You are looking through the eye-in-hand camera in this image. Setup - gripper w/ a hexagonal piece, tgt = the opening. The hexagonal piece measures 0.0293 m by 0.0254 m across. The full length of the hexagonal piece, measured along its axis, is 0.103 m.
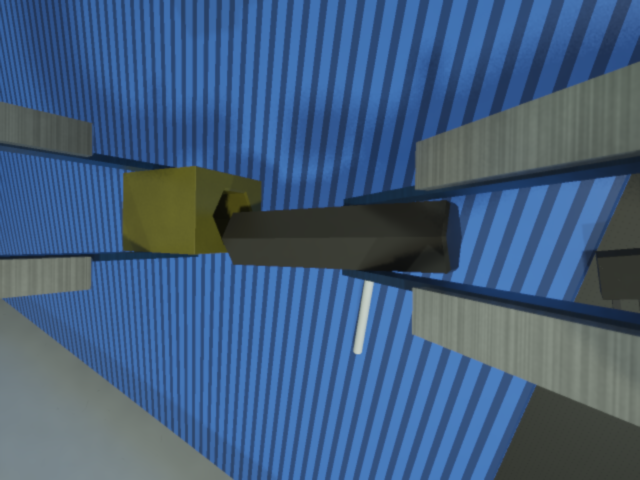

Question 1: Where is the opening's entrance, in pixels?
(235, 217)
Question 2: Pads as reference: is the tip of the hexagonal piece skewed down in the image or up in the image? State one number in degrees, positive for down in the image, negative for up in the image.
1
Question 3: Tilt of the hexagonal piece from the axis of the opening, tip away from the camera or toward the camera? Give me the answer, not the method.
away
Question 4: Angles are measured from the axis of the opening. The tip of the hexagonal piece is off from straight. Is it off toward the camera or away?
away
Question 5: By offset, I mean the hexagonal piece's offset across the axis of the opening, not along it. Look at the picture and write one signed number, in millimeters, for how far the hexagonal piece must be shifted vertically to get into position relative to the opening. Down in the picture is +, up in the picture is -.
-10.8 mm
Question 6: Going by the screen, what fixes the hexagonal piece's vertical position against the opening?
Bring it higher
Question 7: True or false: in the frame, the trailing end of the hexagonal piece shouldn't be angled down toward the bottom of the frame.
False
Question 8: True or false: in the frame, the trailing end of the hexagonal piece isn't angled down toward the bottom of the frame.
True
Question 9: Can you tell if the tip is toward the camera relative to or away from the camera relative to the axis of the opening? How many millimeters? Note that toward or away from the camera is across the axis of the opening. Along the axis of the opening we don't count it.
away, 1.8 mm
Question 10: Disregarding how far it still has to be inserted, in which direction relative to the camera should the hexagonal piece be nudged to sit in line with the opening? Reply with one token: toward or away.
toward
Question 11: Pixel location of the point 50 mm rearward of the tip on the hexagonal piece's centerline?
(326, 238)
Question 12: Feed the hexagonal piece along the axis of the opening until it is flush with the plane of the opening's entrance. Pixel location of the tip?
(237, 238)
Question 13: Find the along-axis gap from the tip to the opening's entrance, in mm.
2.7 mm
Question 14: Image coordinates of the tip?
(241, 238)
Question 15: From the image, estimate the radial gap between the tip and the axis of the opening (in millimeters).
11.0 mm
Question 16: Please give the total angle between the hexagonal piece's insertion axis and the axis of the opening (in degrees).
4 deg
